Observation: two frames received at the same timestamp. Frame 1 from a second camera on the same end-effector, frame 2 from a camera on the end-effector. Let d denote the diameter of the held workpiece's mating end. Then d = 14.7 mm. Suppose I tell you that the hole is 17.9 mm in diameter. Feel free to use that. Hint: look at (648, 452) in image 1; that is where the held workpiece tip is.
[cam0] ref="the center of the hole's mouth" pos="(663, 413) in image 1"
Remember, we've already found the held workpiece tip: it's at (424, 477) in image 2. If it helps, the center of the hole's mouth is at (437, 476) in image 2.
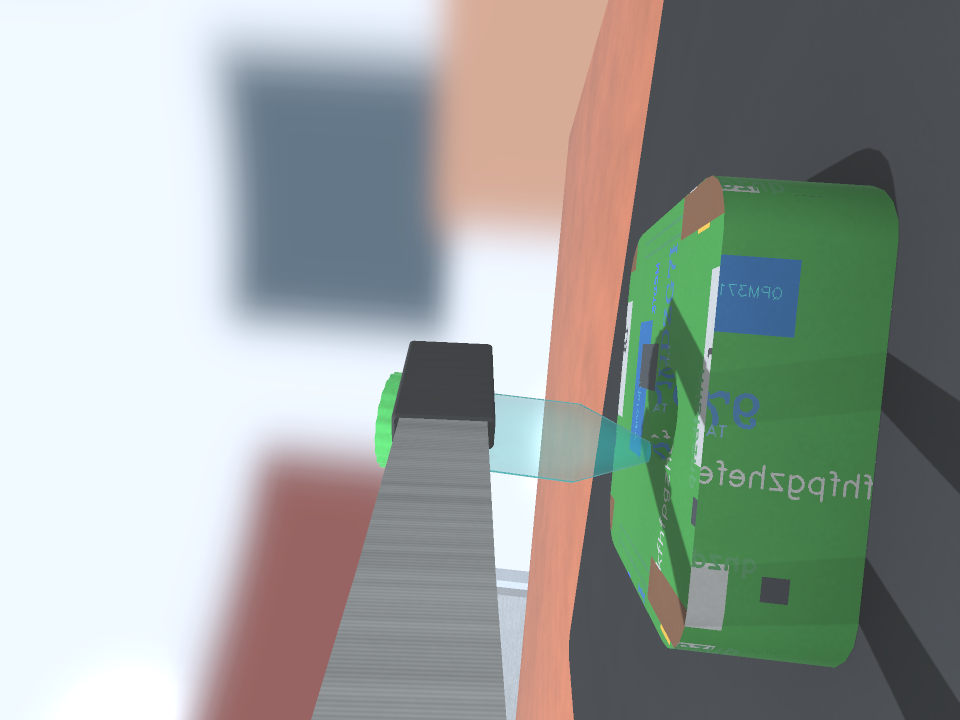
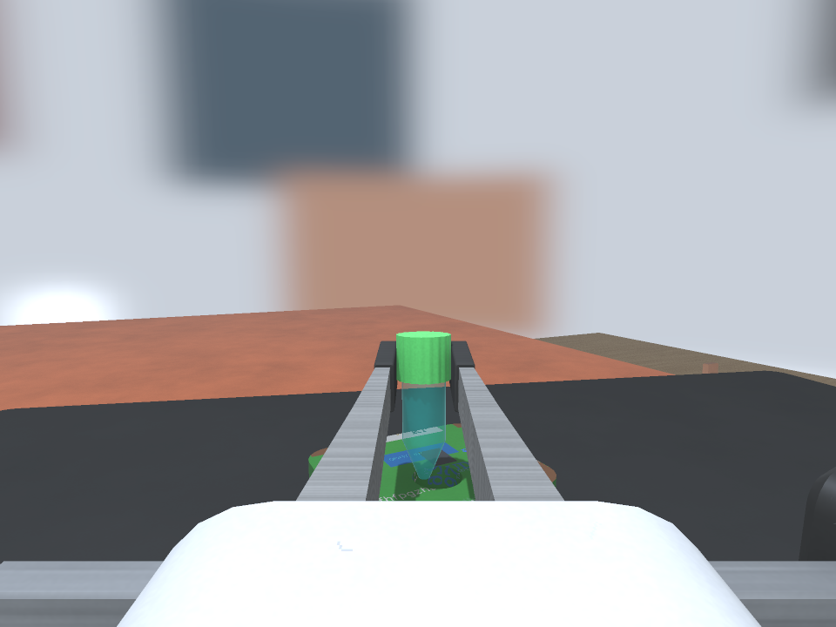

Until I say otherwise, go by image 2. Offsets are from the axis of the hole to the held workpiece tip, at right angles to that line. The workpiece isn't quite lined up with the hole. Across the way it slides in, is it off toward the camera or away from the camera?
toward

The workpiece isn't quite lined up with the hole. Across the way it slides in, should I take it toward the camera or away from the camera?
away
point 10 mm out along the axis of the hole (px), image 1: (609, 408)
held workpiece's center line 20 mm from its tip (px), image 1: (539, 438)
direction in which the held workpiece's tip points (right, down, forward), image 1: [0.99, 0.11, -0.11]
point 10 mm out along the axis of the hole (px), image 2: (437, 449)
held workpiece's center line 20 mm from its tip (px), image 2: (423, 419)
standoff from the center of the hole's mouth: 3 mm
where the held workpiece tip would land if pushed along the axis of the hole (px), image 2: (424, 485)
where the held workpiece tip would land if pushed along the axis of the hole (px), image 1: (664, 453)

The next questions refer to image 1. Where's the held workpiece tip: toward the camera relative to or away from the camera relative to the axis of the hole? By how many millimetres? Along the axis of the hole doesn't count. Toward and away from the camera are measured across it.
2 mm toward

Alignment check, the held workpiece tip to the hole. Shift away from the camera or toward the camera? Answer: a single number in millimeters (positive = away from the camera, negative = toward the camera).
2
